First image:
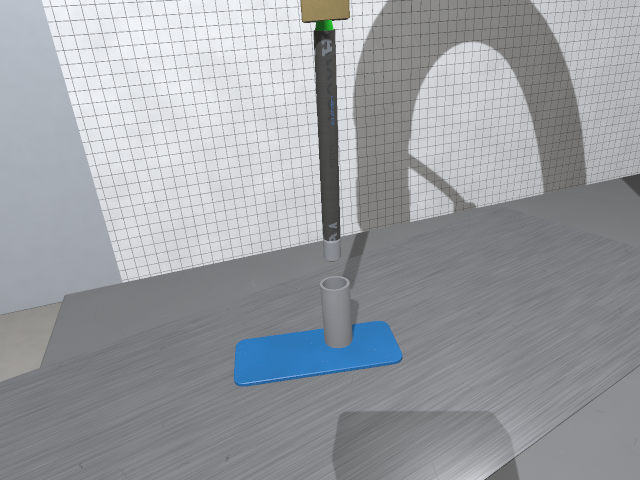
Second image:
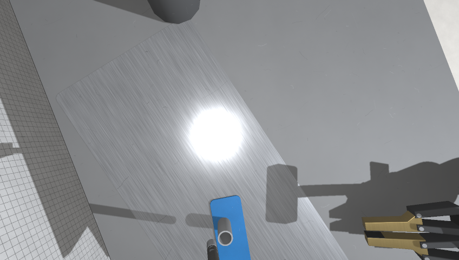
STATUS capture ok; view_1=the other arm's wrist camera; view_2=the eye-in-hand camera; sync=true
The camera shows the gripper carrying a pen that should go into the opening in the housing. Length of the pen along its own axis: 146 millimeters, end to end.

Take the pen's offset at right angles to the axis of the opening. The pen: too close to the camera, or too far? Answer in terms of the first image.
Too far
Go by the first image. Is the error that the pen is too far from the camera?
Yes
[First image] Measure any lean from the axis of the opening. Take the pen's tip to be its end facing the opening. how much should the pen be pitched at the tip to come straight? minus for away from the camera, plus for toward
+4.7°
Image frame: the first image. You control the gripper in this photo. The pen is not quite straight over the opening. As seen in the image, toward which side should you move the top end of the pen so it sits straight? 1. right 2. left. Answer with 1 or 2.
2
